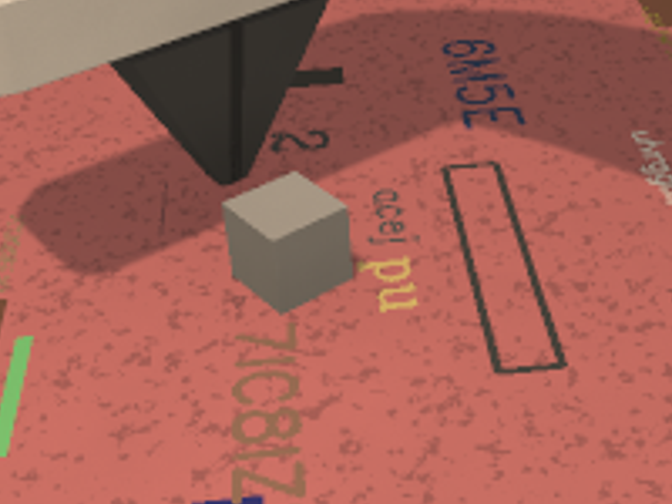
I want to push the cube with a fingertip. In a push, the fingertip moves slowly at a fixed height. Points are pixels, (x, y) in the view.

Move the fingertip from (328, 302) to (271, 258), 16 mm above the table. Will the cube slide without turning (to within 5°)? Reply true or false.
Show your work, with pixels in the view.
In the view, it goes mostly left.
The center of mass is at (288, 241). Projected to the push's height, it's at (287, 233).
The push's line passes below the center of mass.
Pushing left, below the center of mass, turns it clockwise.
Answer: false
